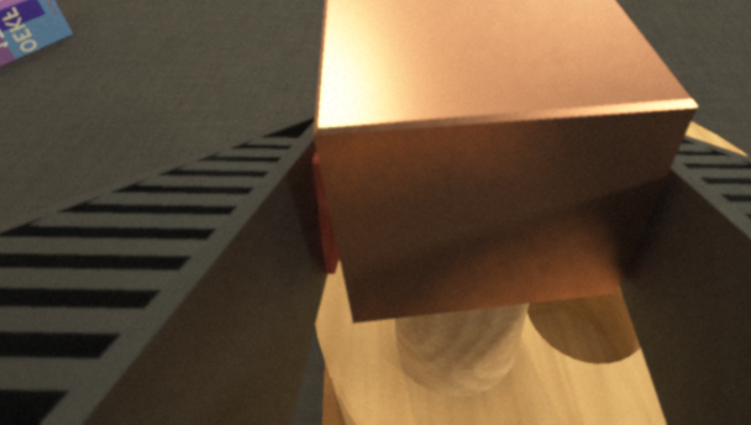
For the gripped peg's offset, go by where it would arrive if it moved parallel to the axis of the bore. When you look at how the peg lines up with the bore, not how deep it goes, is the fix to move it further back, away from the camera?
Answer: Yes
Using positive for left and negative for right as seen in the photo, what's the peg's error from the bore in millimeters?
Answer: +25 mm
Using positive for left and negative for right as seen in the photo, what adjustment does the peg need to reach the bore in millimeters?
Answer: -25 mm
